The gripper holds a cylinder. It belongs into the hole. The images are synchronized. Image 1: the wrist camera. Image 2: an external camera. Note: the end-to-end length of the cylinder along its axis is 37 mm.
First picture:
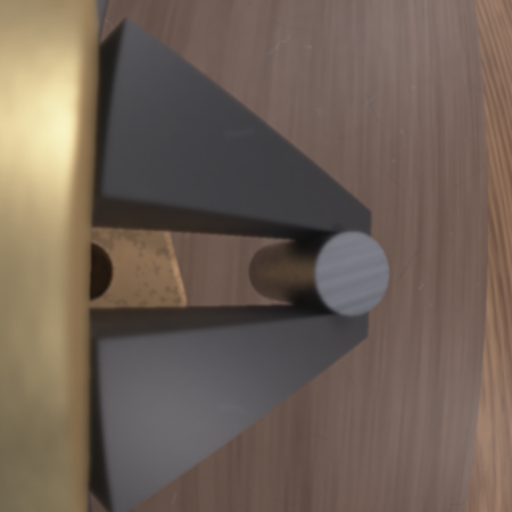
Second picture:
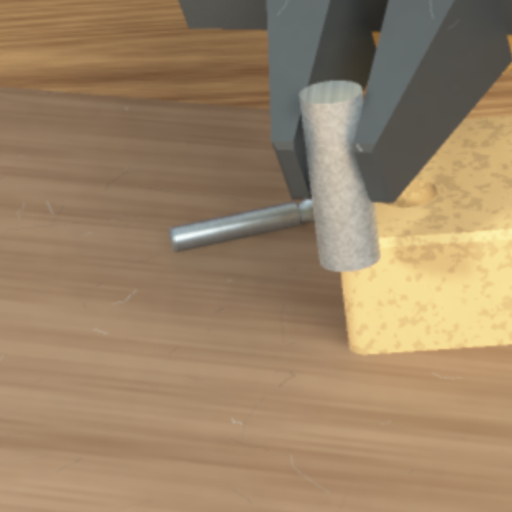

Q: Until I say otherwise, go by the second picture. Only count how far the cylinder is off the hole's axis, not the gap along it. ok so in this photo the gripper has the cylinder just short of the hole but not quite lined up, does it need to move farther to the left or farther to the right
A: farther to the right

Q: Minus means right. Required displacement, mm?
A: -13.9 mm

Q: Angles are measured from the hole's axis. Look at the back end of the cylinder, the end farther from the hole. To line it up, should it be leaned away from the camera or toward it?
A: Toward it

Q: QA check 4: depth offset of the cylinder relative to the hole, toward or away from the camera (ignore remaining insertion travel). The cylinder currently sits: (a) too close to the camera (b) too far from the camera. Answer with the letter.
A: a

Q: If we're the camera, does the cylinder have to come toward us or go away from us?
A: away from us

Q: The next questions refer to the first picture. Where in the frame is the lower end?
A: [275, 271]

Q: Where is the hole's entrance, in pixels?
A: [84, 271]

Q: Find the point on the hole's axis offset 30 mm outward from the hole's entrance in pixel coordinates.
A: [80, 266]

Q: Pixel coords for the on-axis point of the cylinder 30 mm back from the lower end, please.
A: [332, 273]

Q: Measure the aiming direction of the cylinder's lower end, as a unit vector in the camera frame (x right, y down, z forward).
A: [-0.41, -0.03, 0.91]

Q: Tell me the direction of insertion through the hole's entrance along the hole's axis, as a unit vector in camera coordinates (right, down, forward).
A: [-0.48, 0.00, 0.88]

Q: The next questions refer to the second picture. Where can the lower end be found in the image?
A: [350, 258]

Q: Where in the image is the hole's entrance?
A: [408, 193]

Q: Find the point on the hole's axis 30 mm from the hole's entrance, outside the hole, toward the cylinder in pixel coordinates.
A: [396, 72]

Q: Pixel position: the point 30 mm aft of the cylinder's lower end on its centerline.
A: [334, 125]

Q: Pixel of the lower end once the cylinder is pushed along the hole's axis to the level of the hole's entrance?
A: [353, 289]

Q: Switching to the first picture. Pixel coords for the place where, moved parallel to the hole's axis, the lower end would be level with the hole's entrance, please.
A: [263, 272]
